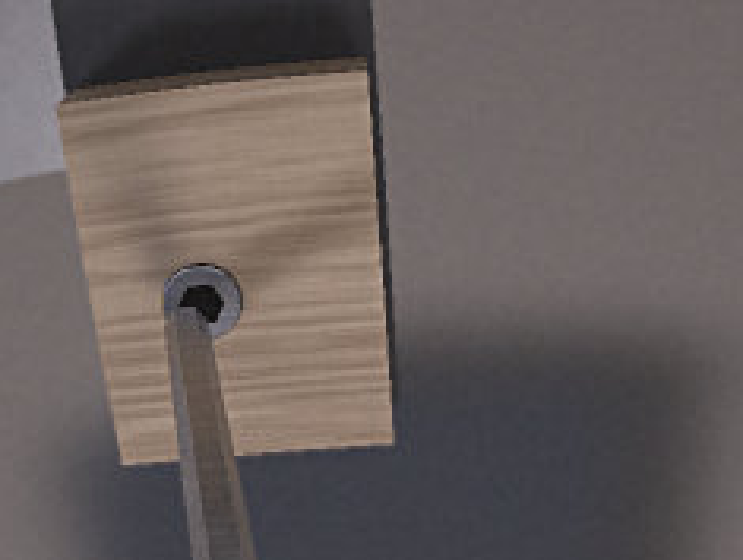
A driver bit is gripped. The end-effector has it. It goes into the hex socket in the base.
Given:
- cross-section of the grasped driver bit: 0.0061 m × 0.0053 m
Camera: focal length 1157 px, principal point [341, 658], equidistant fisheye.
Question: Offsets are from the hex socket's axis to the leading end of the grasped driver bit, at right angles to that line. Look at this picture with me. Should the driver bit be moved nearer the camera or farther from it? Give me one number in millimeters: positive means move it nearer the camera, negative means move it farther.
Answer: +2.4 mm
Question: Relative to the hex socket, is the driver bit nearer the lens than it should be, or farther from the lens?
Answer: Farther
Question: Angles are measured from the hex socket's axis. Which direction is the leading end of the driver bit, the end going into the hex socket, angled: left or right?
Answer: left
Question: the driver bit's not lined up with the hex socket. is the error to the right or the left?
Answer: to the left
